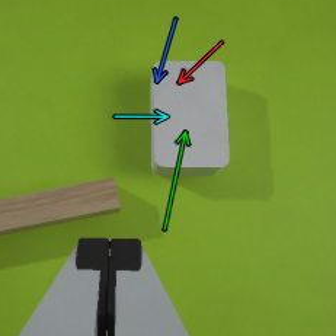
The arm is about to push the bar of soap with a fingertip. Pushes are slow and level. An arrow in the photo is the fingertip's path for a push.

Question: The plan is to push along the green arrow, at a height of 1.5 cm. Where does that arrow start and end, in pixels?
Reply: From [164, 229] to [185, 132]

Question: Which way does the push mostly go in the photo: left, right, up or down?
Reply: up

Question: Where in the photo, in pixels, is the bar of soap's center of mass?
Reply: [187, 119]

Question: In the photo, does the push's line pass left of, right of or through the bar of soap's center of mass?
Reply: Through it

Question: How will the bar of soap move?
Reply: It slides along with almost no turn.
